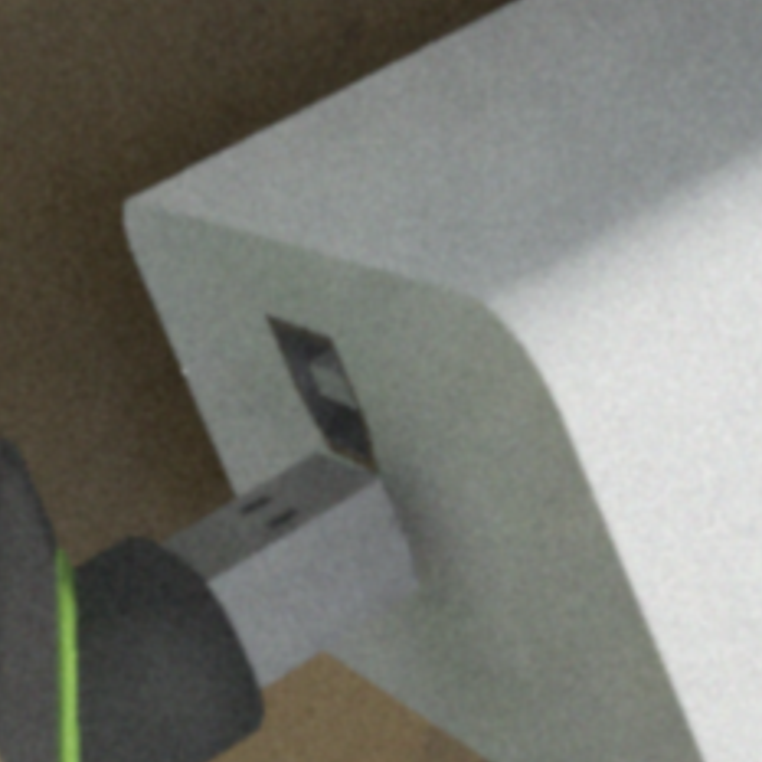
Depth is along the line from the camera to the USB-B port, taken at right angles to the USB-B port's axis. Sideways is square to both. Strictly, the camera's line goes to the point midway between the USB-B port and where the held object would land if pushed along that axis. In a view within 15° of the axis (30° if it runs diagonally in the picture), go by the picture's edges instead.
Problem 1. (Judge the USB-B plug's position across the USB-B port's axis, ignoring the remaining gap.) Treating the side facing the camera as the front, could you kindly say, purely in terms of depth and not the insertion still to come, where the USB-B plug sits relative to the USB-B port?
In front of it
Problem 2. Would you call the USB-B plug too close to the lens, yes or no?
Yes
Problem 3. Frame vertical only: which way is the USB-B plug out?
Toward the bottom
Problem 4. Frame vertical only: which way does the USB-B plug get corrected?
Toward the top
